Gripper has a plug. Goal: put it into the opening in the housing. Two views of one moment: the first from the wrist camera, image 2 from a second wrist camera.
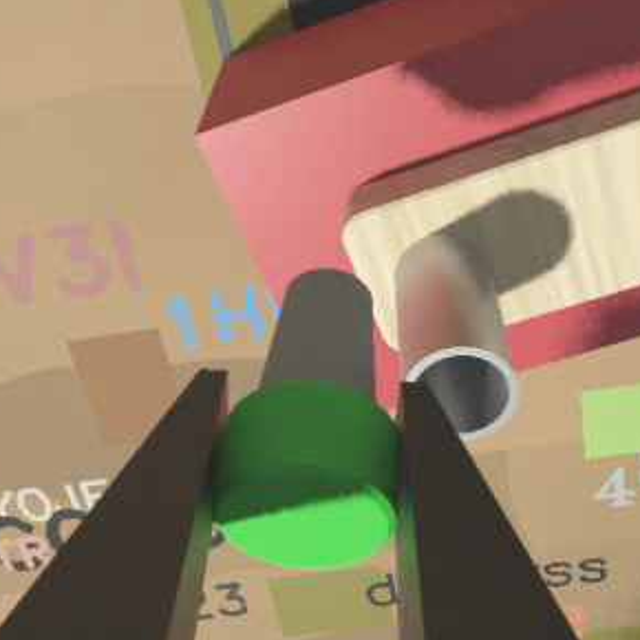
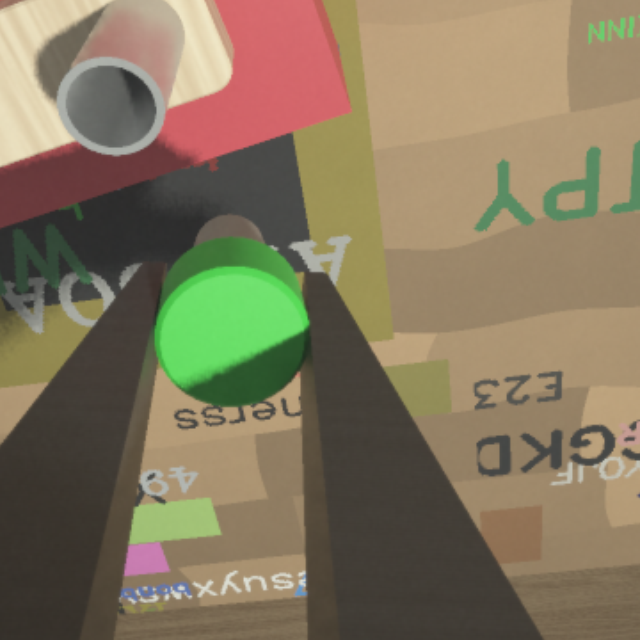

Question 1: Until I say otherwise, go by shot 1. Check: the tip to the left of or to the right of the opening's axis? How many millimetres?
left, 22 mm
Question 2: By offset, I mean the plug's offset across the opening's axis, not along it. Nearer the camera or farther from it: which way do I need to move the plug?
Farther from it.
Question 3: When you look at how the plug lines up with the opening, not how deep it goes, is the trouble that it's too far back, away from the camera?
No
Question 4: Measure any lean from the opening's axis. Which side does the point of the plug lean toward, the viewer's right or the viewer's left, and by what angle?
The viewer's right, 4.6°
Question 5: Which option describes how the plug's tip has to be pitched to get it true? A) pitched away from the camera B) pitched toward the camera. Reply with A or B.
A
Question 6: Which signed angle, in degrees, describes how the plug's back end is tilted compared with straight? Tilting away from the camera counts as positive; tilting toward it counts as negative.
+13.5°
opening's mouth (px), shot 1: (460, 395)
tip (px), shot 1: (328, 300)
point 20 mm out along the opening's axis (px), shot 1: (470, 466)
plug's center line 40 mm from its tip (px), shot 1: (304, 507)
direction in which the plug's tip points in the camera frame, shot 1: [0.07, -0.69, 0.72]
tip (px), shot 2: (229, 247)
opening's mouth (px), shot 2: (111, 107)
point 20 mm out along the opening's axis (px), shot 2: (92, 152)
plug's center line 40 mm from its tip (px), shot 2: (232, 334)
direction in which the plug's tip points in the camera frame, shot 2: [-0.06, -0.27, 0.96]
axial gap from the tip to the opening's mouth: 11 mm
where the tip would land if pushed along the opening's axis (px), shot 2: (231, 220)
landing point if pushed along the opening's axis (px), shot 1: (330, 268)
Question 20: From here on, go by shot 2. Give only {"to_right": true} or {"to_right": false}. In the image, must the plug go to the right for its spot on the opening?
{"to_right": false}
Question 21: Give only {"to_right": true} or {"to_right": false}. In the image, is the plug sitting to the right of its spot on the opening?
{"to_right": true}
